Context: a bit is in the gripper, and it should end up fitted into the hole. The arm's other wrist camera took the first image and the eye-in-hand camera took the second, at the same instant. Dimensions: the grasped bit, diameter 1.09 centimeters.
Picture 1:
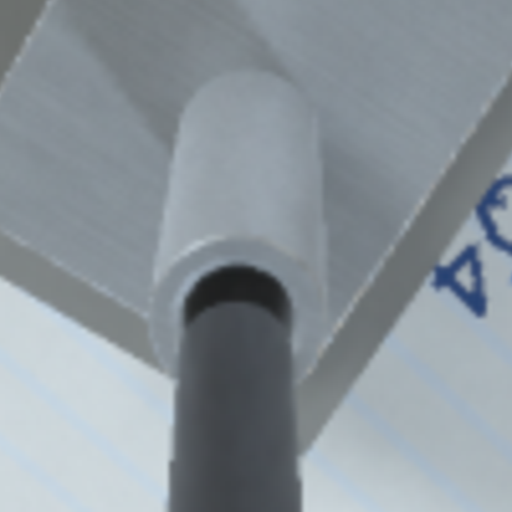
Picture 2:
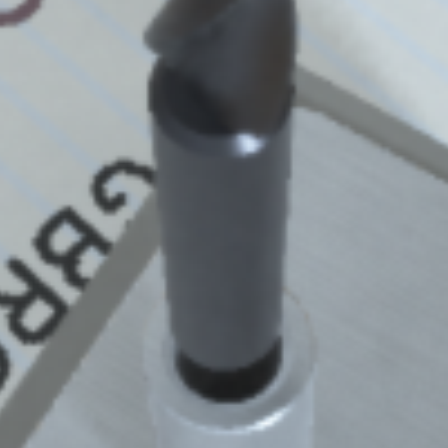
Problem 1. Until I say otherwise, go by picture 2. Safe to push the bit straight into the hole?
Yes. It's lined up and straight, so push it straight in.
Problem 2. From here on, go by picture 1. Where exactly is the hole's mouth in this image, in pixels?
(237, 322)
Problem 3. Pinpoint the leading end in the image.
(235, 353)
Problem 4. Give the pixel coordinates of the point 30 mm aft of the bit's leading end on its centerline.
(234, 476)
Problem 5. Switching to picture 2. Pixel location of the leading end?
(225, 319)
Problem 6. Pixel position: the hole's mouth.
(227, 347)
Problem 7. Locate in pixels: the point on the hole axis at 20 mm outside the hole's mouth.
(222, 277)
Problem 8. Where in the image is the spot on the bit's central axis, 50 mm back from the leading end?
(221, 93)
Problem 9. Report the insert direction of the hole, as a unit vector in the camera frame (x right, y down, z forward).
[0.02, 0.43, 0.90]
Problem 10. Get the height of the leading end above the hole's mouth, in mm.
9 mm
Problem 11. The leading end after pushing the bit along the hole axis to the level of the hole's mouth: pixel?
(227, 348)
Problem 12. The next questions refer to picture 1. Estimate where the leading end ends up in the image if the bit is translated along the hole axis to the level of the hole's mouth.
(237, 323)
